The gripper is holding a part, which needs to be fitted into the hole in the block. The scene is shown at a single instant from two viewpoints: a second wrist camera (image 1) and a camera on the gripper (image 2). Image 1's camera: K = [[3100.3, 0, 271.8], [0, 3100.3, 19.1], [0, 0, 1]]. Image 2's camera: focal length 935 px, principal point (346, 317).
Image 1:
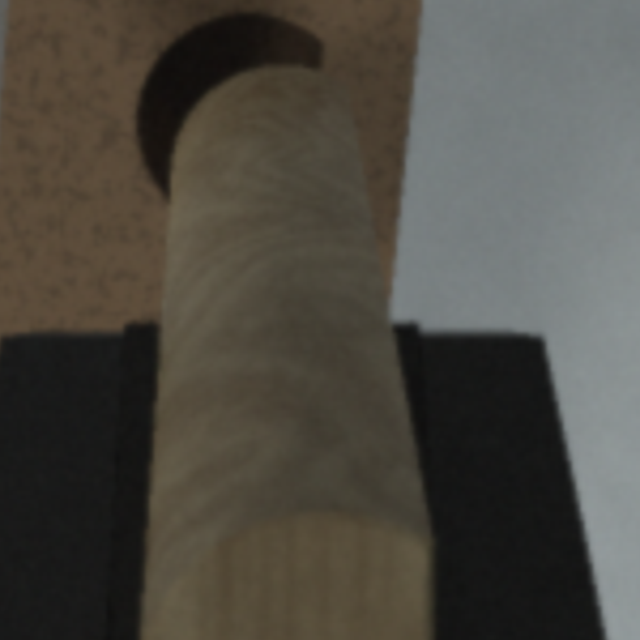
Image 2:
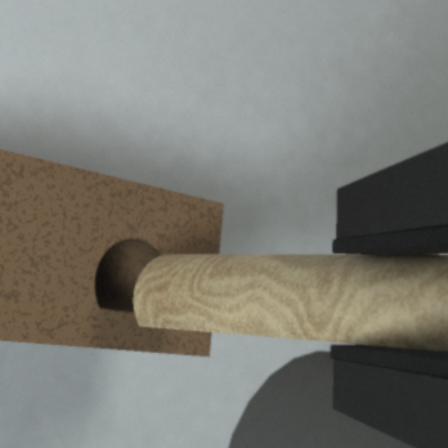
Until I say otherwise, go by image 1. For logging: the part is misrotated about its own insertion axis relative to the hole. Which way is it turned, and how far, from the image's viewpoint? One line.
counterclockwise 5 degrees

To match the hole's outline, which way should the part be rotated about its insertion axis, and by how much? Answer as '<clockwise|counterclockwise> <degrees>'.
clockwise 5
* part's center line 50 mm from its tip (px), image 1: (302, 407)
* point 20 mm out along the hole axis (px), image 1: (247, 197)

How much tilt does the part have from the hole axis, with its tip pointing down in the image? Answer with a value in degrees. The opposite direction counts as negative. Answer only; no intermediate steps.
+1
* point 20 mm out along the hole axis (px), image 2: (211, 286)
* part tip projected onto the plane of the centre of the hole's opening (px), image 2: (130, 298)
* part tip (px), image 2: (169, 299)
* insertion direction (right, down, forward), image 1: [-0.01, -0.21, 0.98]
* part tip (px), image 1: (283, 173)

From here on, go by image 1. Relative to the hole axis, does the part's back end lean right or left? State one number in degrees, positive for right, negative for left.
0
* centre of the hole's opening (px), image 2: (134, 284)
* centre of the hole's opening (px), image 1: (247, 123)
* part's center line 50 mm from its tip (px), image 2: (416, 312)
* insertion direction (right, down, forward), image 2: [-0.75, -0.04, 0.66]
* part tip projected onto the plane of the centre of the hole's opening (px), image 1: (281, 134)

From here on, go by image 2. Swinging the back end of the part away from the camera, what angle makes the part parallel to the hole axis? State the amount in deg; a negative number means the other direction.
-1

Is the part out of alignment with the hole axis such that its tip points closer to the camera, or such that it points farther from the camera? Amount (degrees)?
closer, 1°

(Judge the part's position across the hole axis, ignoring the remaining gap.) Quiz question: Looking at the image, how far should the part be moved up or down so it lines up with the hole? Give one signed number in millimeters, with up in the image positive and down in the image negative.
+2 mm

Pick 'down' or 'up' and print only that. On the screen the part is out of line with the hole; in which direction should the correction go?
up
